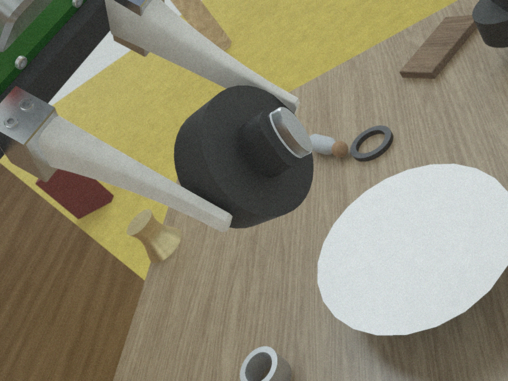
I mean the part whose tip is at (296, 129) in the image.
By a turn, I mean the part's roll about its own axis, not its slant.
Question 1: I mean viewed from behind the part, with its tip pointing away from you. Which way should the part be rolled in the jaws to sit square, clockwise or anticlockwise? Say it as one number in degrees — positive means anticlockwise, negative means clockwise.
-18.0
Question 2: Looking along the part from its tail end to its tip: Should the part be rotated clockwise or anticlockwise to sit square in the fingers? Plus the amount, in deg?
Clockwise, 18.0 degrees
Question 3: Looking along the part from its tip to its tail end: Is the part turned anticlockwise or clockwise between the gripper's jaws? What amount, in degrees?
Clockwise, 18.0 degrees
